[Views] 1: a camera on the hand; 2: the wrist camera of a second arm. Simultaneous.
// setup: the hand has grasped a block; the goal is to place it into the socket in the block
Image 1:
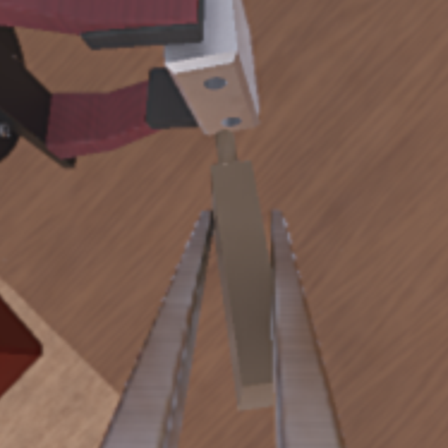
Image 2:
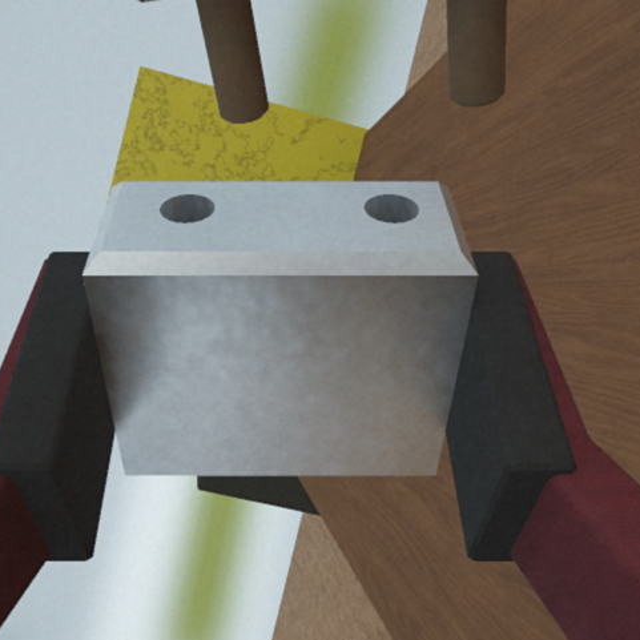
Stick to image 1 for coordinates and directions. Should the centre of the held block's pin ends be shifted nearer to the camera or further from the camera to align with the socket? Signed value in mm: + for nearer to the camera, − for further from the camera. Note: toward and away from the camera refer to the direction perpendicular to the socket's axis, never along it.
7
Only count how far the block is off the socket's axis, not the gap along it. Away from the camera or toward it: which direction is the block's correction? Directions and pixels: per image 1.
Toward the camera.
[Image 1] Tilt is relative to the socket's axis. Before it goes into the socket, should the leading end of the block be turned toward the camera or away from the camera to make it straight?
toward
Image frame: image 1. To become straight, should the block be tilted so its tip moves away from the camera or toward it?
It should be tilted so its tip moves toward the camera.
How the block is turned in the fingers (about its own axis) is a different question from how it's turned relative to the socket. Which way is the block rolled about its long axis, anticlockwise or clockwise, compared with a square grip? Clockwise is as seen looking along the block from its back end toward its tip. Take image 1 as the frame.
clockwise
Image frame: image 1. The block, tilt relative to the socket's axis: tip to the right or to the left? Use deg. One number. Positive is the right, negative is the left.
-3
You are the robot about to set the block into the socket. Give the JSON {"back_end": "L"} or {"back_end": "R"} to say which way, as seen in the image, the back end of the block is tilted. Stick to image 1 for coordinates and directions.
{"back_end": "R"}
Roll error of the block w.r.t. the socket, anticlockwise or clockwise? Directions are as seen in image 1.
clockwise
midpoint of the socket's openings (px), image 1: [224, 104]
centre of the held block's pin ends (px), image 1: [223, 157]
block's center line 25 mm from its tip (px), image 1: [235, 231]
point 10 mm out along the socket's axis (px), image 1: [227, 135]
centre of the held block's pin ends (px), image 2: [356, 108]
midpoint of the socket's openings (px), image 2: [289, 208]
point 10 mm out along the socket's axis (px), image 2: [290, 130]
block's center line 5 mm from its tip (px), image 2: [351, 60]
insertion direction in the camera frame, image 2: [0.00, 0.76, 0.65]
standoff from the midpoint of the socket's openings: 14 mm
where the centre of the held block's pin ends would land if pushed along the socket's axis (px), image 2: [348, 220]
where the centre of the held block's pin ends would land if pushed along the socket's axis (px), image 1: [219, 115]
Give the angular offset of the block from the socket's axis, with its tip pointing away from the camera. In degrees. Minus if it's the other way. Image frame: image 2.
-4
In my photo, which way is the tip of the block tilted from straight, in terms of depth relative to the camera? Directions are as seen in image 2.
Toward the camera
